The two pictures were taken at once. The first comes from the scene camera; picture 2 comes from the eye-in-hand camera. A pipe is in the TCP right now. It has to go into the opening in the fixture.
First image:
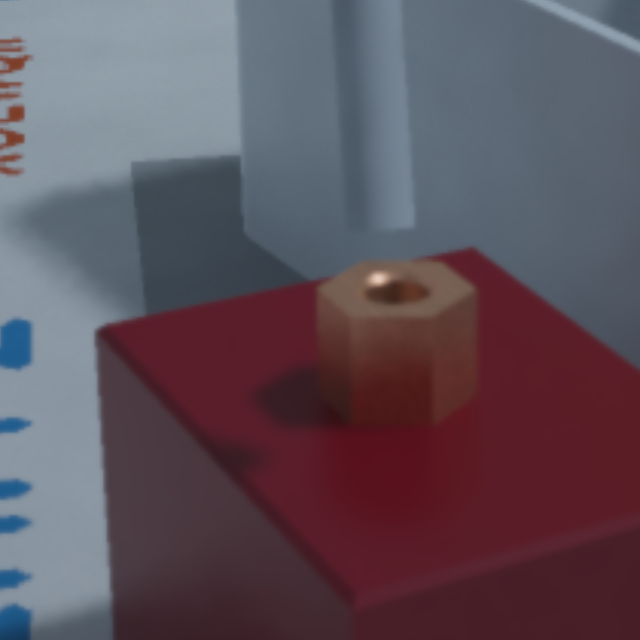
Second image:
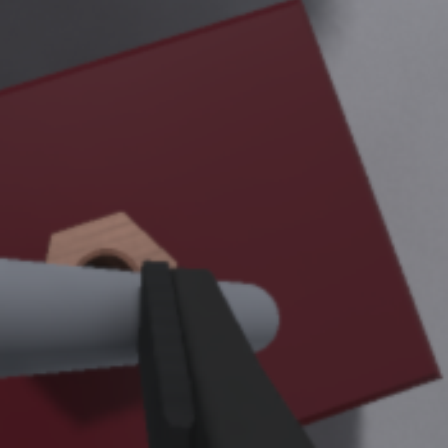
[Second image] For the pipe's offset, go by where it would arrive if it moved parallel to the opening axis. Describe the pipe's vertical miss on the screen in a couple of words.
Too far down

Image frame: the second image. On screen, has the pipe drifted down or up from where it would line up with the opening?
Down

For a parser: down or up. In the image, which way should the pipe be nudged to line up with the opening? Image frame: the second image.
up

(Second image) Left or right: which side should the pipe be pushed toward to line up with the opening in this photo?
left

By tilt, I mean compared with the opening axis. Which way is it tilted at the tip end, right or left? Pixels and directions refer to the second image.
right
